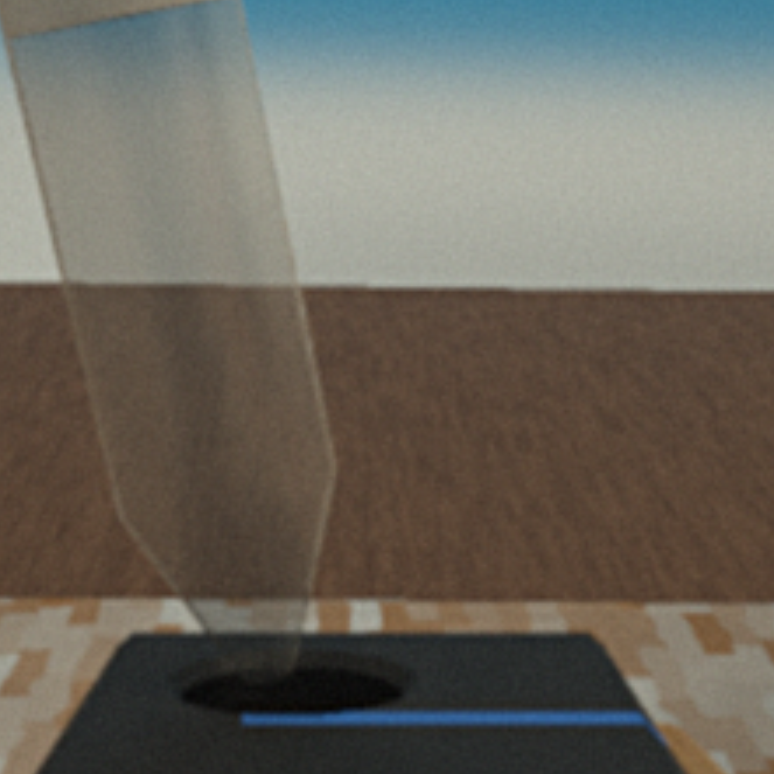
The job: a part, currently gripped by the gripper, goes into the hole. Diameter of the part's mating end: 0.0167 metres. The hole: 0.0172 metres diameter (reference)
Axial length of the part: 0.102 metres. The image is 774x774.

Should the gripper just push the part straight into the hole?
Not yet. Swing the part's rear end 11° right and 10° farther from the camera, pivoting on its leading end. Move the part 1.9 mm right and 0.6 mm closer to the camera. Then guide it straight in.
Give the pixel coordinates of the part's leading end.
(267, 670)
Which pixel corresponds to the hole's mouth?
(292, 680)
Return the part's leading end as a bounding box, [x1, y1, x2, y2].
[241, 658, 294, 683]
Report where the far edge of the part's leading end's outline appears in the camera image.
(267, 659)
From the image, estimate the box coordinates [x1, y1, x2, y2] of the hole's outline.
[180, 652, 402, 711]
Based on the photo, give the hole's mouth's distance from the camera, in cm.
12.2 cm
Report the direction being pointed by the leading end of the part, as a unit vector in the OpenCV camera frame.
[0.19, 0.95, 0.24]
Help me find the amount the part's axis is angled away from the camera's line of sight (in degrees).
66
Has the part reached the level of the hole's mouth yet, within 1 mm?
Yes
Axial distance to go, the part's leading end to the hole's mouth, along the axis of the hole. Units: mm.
0.6 mm
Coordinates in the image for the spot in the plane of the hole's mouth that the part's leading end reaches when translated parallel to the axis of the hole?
(267, 678)
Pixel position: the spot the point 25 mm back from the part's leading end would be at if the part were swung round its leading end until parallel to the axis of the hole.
(266, 349)
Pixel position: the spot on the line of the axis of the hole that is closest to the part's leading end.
(292, 672)
